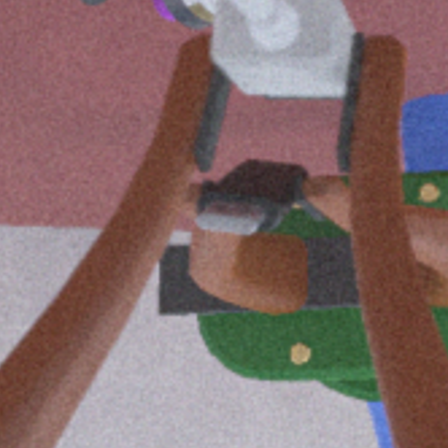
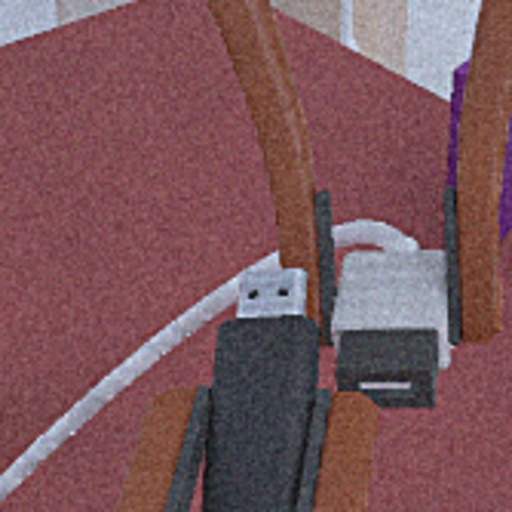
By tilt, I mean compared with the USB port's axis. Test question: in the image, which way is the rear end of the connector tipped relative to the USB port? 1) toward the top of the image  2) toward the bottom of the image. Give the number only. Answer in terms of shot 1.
1

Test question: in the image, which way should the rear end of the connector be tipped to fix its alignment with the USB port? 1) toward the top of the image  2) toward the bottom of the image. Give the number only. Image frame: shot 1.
2

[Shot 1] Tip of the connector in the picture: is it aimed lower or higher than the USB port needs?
lower

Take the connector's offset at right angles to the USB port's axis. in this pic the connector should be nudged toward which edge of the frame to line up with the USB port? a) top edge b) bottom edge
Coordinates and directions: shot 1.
a

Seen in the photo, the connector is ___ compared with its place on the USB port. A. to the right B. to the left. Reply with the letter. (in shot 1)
B

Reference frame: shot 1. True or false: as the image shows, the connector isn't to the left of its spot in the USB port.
False

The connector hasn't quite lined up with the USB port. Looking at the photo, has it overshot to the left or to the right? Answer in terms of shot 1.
It has overshot to the left.
